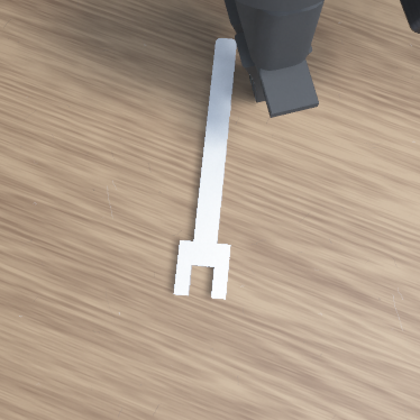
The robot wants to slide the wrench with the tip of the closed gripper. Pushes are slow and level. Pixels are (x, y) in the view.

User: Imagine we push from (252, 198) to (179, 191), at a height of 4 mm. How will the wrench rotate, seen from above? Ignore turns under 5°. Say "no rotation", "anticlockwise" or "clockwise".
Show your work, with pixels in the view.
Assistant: In the view, it goes mostly left.
The center of mass is at (212, 173).
The push's line passes below the center of mass.
Pushing left, below the center of mass, turns it clockwise.
Answer: clockwise
